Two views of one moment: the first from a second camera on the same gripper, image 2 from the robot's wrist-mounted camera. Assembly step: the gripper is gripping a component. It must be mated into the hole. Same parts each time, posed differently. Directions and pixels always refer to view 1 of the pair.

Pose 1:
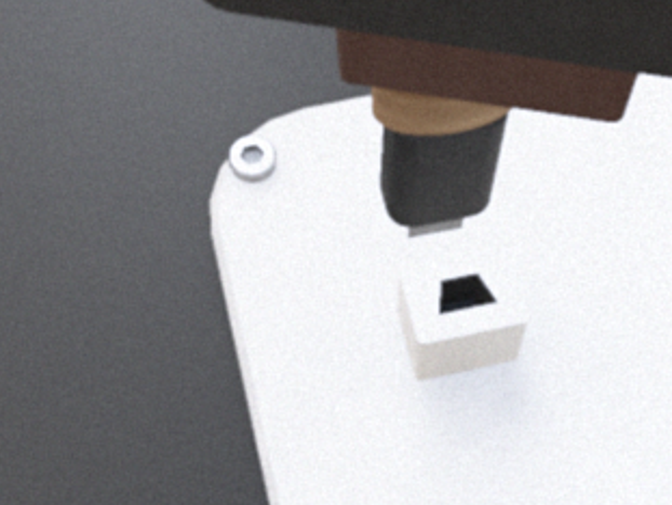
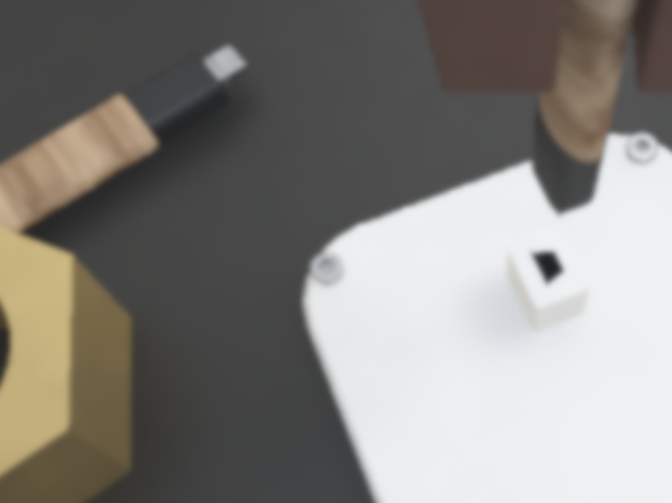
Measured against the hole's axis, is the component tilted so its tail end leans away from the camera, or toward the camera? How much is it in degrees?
0°

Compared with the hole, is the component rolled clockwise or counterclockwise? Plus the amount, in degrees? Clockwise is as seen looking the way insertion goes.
clockwise, 1°

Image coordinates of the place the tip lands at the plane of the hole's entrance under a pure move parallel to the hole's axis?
[425, 277]

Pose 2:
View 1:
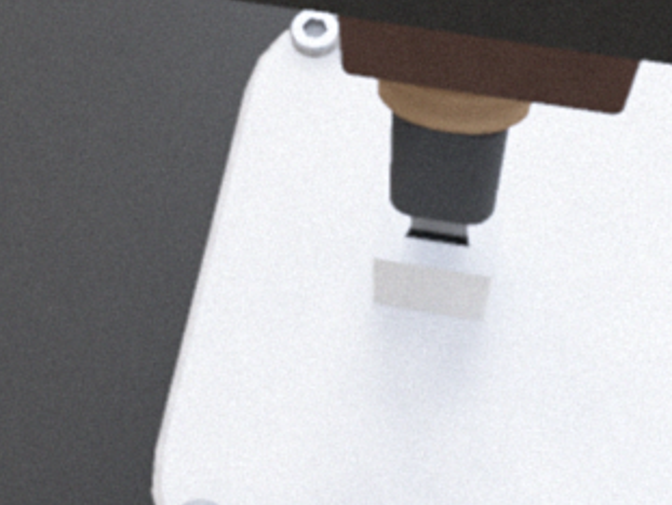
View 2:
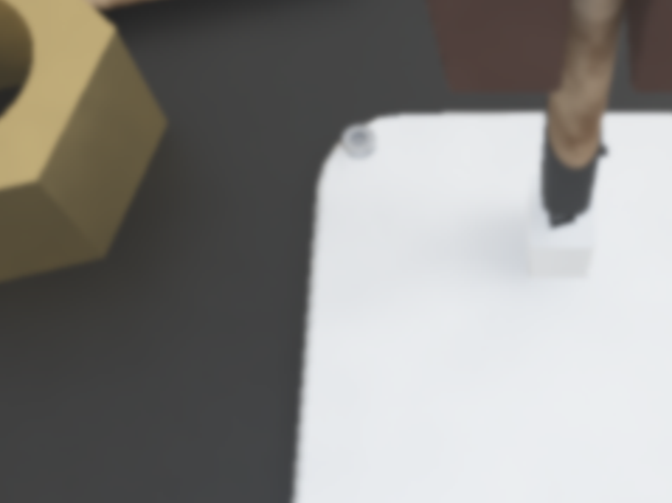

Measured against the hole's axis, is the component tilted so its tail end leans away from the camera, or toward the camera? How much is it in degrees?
0°

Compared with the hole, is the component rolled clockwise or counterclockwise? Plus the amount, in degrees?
0°

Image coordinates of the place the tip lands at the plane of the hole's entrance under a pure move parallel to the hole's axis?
[440, 224]

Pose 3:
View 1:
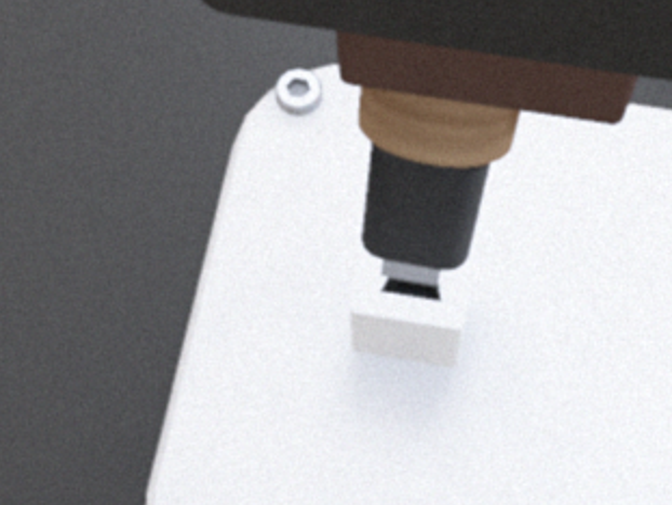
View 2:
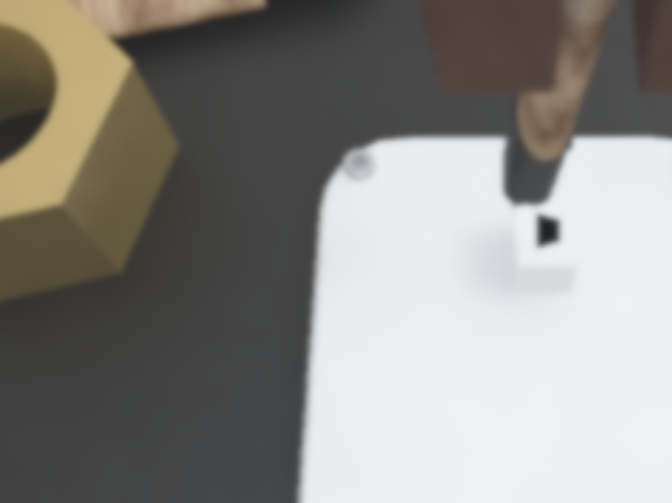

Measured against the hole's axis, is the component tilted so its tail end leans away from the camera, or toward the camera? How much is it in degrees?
away, 6°

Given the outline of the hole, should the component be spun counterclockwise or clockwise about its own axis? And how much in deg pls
0°

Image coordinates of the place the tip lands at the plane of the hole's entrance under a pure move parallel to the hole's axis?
[407, 318]

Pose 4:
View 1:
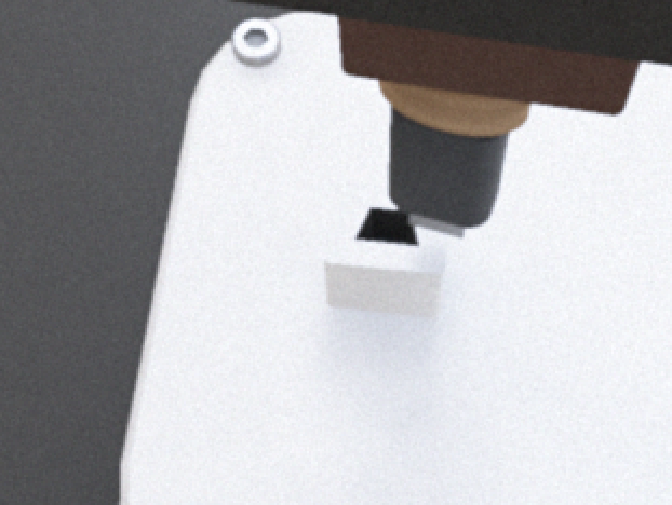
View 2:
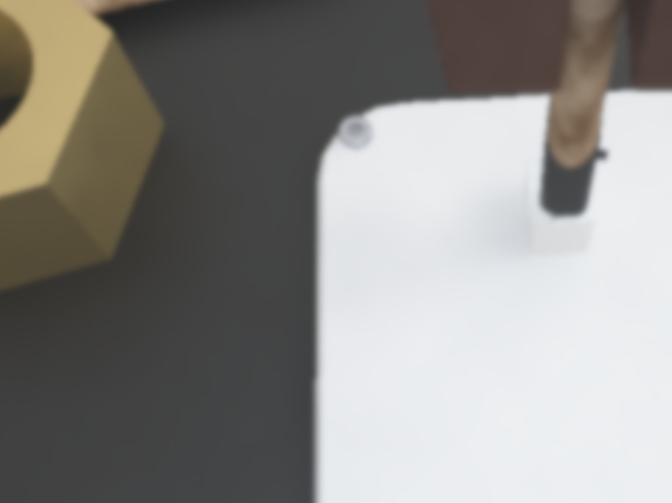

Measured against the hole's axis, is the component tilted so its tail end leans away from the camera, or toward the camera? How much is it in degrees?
0°

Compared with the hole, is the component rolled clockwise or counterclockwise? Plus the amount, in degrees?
clockwise, 11°

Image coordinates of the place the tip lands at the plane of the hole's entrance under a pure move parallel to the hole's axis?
[439, 234]

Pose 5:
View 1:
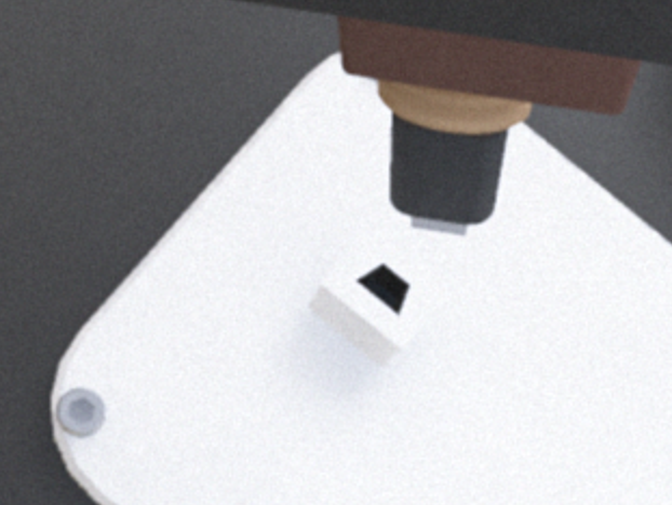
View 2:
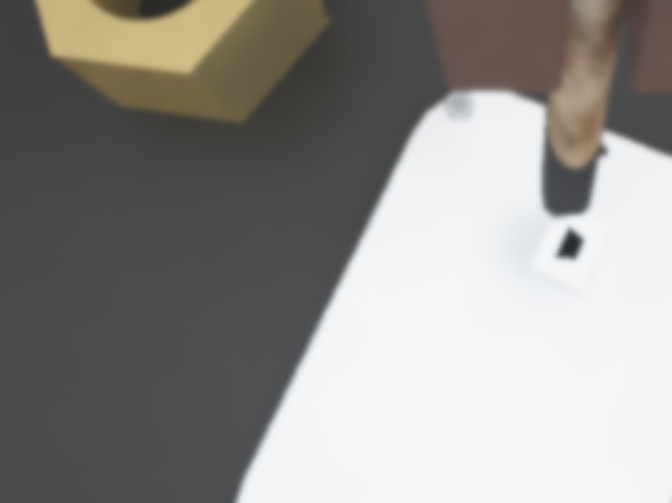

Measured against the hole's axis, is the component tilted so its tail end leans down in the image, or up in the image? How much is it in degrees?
up, 10°

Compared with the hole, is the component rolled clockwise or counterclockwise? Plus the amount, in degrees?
counterclockwise, 26°

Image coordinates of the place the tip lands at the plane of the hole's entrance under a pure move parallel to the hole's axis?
[386, 286]

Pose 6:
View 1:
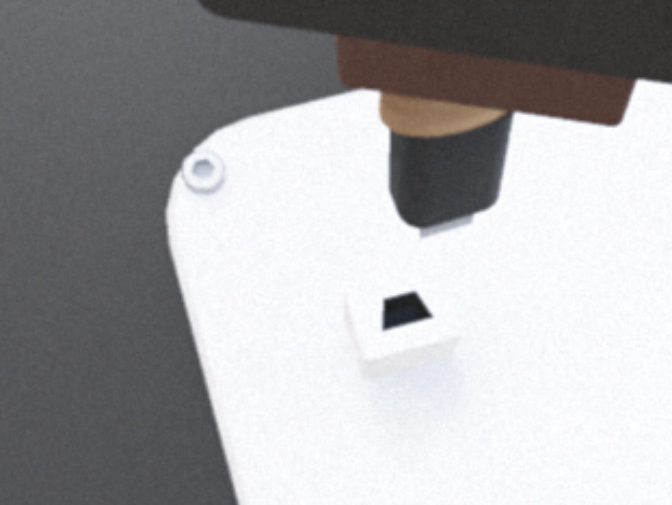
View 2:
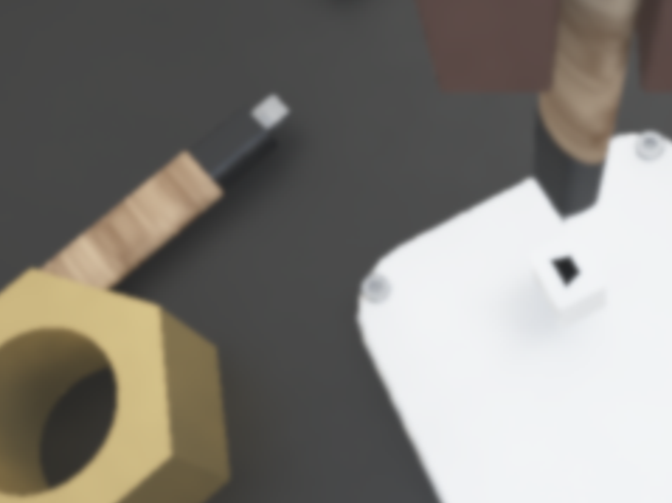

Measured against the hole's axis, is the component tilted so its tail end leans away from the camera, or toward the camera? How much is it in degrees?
away, 8°

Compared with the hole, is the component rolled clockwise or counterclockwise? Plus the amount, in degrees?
counterclockwise, 2°

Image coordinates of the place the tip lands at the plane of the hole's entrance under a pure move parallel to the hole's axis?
[420, 303]
